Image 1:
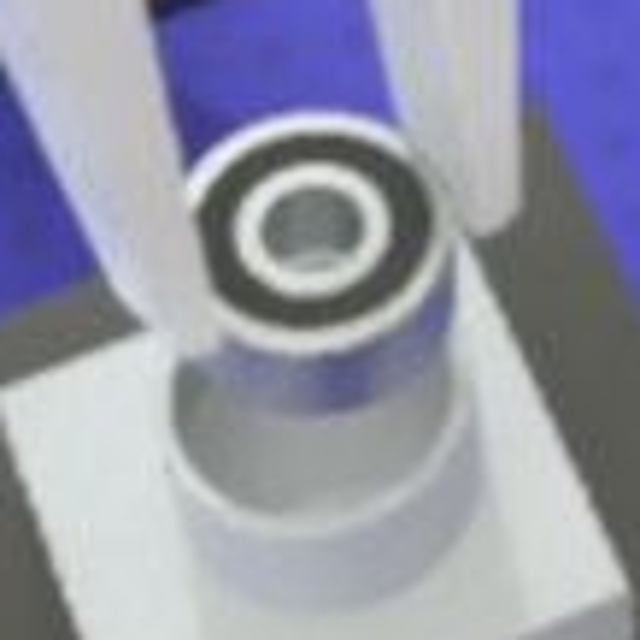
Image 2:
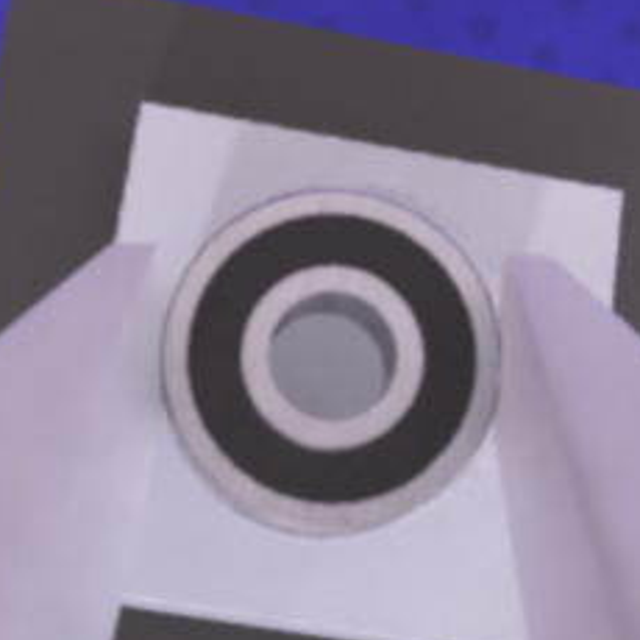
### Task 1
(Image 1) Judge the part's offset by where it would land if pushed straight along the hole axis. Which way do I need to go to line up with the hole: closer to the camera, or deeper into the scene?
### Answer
Closer to the camera.

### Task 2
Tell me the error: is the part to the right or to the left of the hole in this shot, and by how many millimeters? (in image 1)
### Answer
To the right, 2.2 millimeters

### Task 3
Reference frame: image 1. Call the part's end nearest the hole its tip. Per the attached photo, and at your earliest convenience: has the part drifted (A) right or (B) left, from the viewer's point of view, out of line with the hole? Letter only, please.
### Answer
A

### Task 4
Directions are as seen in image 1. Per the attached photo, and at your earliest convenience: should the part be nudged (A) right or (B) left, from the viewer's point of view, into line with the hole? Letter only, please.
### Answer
B

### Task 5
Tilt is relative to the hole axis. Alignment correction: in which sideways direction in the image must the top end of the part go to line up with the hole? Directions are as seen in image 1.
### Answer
Left

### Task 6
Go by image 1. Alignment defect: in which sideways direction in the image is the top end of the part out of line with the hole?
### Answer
Right

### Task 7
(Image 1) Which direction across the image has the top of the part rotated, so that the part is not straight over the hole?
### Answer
Right

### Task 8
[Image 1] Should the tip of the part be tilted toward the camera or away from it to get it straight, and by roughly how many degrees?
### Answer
Away from the camera, 4°
